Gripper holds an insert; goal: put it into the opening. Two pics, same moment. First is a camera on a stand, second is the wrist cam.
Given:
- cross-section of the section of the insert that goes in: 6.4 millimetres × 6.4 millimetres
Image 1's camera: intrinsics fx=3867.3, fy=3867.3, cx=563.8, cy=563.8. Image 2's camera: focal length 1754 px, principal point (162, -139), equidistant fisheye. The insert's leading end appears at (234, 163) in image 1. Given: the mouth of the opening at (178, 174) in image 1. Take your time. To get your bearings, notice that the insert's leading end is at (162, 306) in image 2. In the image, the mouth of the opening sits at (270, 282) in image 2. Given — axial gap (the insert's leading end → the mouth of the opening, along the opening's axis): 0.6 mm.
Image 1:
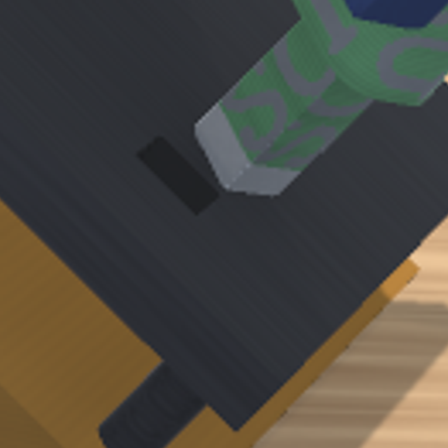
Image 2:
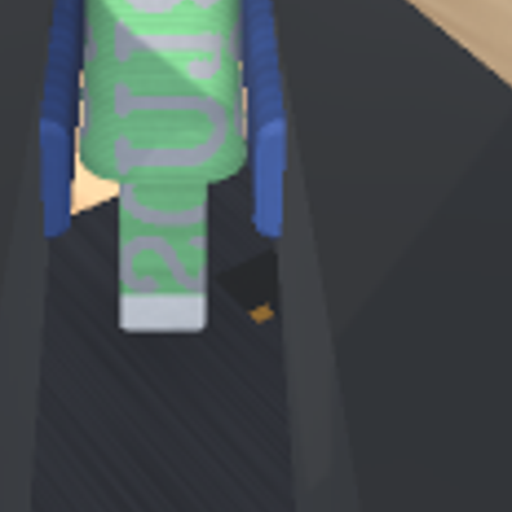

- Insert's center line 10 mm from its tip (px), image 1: (311, 86)
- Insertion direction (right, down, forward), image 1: [-0.68, 0.63, 0.38]
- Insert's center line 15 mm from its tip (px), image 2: (162, 147)
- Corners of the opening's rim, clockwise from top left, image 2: (211, 277), (282, 243), (329, 287), (257, 322)
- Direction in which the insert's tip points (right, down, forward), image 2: [0.00, 0.92, 0.39]
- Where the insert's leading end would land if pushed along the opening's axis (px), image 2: (163, 312)
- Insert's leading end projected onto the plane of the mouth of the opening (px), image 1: (229, 168)
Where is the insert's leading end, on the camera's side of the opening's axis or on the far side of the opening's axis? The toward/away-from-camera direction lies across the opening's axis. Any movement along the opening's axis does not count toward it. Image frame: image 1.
Far side
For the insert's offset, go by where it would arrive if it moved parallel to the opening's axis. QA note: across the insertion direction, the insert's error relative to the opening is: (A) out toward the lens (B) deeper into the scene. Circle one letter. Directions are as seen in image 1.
B
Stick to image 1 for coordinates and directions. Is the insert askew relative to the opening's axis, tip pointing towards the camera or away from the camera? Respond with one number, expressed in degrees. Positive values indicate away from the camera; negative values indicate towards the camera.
7.5
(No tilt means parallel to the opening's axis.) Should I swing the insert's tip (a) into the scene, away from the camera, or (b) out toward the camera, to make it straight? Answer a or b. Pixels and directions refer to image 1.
b
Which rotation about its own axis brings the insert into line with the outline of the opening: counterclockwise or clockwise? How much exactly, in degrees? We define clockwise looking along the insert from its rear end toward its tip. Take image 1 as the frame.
30.3° counterclockwise
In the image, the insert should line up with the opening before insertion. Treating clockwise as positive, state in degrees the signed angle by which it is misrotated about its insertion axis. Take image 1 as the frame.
+30.3°
